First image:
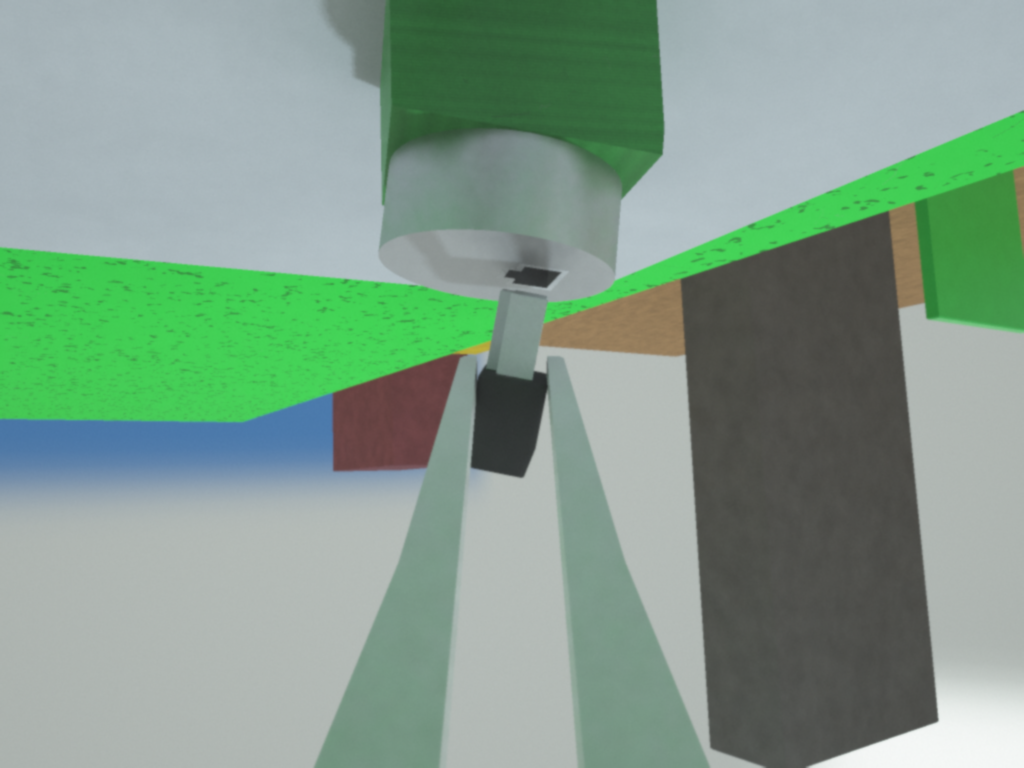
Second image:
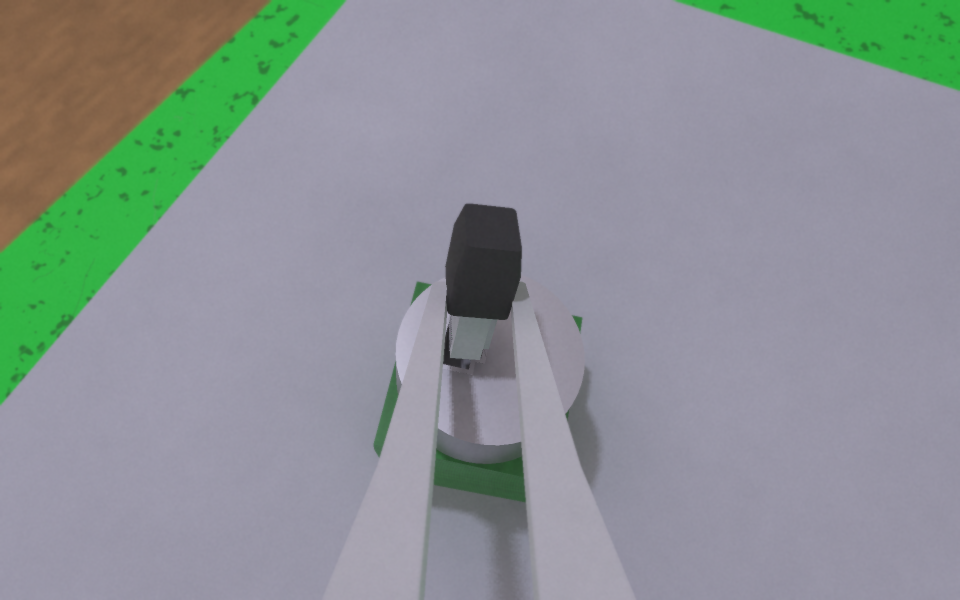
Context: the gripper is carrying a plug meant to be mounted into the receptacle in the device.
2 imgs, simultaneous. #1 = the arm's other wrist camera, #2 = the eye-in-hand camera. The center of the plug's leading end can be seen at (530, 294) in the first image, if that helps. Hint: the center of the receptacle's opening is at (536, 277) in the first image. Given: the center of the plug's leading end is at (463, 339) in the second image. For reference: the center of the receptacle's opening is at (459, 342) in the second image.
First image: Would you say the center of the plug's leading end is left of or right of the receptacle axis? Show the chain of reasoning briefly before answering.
Tip at (530, 294), receptacle at (536, 277)
Gap along the axis ≈ 3.5 mm
Pushed straight in, it lands at (532, 276)
Its miss has a component of 3.9 px left
Scale that way ≈ 5.38 px/mm
Offset = 3.9 / 5.38 = 0.7 mm
Answer: Left
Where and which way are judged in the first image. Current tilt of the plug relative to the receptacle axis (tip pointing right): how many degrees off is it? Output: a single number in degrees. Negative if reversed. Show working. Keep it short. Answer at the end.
Tip at (530, 294)
30 mm back along its center line: (501, 449)
If it were straight, that would be at (515, 456)
The difference has a component of 15.4 px left
At about 5.39 px/mm, that's 15.4 / 5.39 = 2.9 mm
Its back end leans asin(2.9 / 30) = 6° that way, so its tip points right
Answer: 6
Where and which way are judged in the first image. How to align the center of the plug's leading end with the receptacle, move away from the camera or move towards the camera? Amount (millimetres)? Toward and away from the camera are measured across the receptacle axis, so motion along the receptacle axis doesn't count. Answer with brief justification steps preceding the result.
The first image: tip at (530, 294), receptacle at (536, 277)
The second image: tip at (463, 339), receptacle at (459, 342)
Let g be the gap along the axis, d the offset away from the first image's camera, and s the offset to the right in the first image
s ≈ -0.7 mm
In the first image it looks 3.2 mm out along the axis: 0.96 g + 0.28 d = 3.2
In the second image it looks 0.8 mm out along the axis: 0.39 g + 0.91 d - 0.14 s = 0.8
Solving: g = 3.6 mm, d = -0.8 mm
Answer: 0.8 mm away
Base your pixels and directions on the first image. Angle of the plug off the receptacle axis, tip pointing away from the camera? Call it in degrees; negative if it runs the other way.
-19
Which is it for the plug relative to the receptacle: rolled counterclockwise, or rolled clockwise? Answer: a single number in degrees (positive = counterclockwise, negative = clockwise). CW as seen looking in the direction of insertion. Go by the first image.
12
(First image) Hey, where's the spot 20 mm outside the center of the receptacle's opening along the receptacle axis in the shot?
(526, 383)
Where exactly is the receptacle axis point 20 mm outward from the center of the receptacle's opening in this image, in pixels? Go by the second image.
(466, 304)
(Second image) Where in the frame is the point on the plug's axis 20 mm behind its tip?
(480, 275)
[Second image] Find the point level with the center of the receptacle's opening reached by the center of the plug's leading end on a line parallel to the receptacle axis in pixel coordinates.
(462, 345)
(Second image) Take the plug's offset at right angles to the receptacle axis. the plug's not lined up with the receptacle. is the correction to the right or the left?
to the left
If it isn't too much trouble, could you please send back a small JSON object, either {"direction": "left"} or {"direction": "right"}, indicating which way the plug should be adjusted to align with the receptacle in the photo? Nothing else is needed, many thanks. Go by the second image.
{"direction": "left"}
